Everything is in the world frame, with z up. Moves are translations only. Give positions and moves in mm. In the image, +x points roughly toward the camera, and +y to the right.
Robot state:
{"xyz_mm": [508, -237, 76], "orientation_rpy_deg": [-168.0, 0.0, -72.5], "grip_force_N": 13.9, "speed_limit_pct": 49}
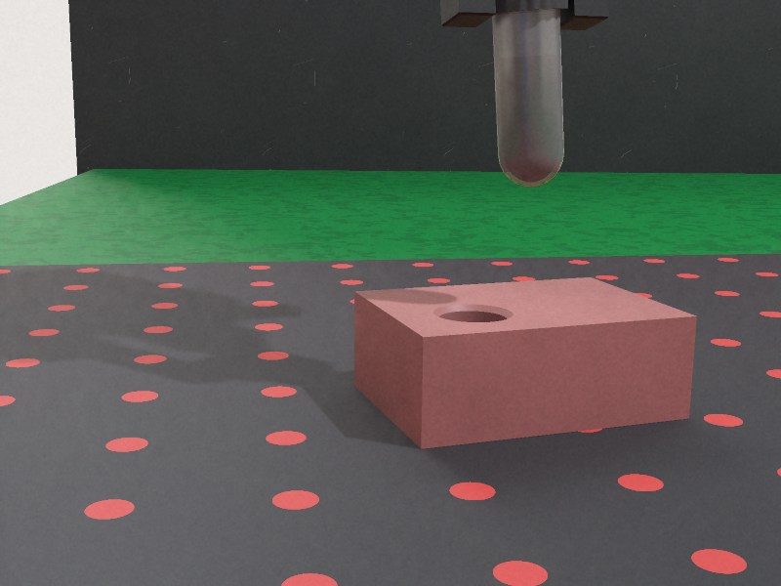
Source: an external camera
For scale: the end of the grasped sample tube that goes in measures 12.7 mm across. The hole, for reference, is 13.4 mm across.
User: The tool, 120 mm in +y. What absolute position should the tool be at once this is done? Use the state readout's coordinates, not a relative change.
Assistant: [508, -117, 76]
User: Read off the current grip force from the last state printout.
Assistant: 13.9 N
